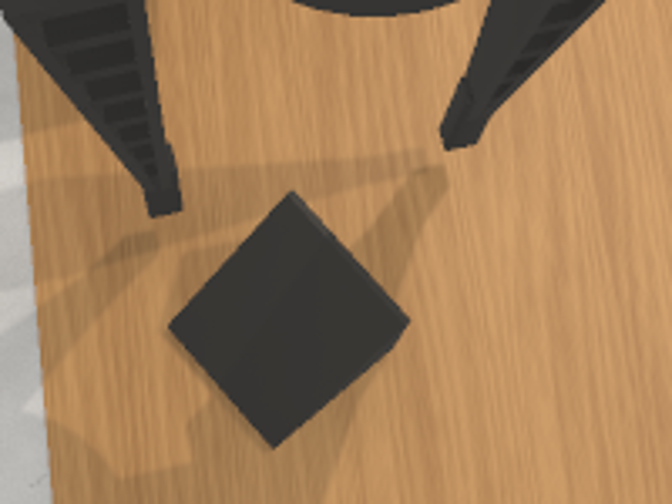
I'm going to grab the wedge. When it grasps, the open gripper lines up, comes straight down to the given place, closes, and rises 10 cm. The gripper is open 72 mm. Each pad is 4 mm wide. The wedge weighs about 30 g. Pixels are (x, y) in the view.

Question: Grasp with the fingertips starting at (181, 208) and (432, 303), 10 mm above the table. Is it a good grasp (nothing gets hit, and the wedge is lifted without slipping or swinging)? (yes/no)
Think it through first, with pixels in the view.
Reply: Way in: clear.
The fingers overlap it by 20 mm from their tips.
They meet a corner or a slope.
That's too steep for friction to hold.
Answer: no
